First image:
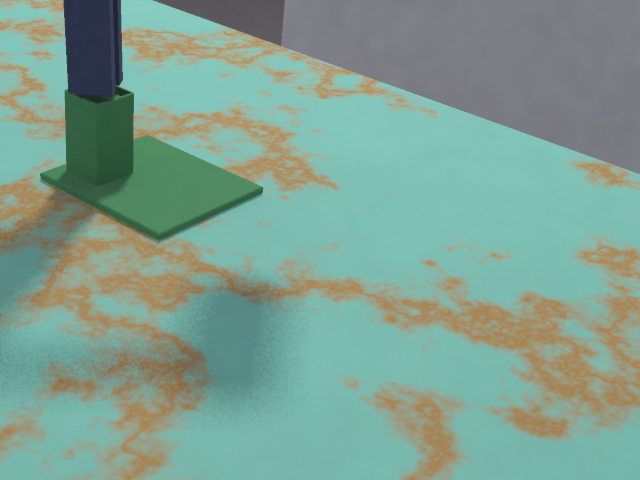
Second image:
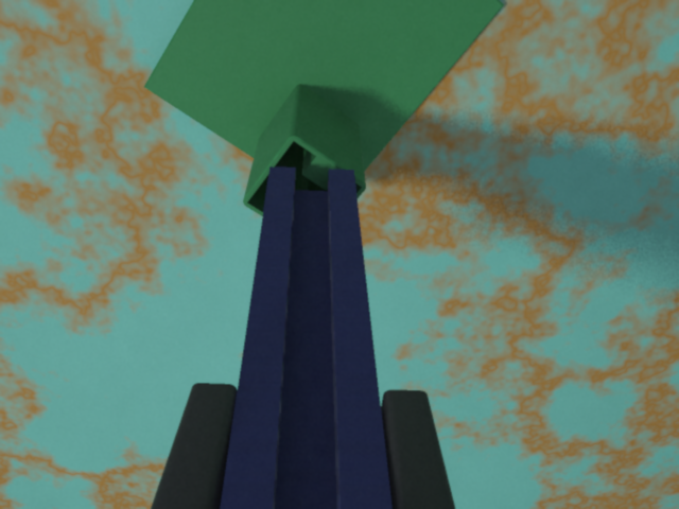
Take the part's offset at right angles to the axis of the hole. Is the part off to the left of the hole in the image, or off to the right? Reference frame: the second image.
It's off to the right.

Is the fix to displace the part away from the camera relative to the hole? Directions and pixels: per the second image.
No

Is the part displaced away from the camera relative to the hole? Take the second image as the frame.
Yes

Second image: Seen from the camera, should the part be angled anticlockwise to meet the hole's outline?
No

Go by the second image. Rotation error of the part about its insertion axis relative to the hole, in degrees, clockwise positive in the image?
-34
